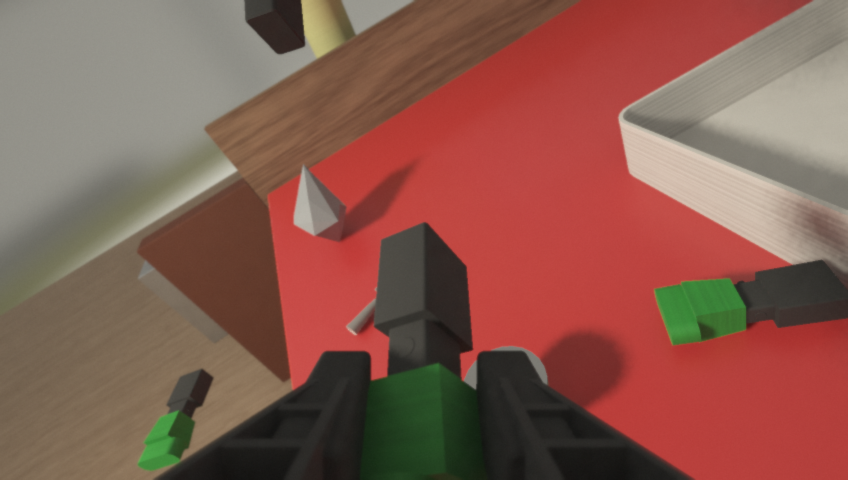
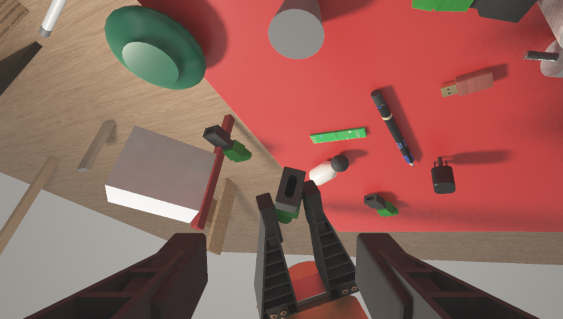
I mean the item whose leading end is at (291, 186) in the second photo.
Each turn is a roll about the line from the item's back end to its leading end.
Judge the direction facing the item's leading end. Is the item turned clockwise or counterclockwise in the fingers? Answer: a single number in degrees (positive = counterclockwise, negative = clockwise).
-31
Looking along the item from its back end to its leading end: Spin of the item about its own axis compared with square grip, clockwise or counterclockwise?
Counterclockwise
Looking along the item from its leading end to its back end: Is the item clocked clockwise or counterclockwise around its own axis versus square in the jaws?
Clockwise
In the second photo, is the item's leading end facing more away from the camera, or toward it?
Toward
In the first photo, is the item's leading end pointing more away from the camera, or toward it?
Away
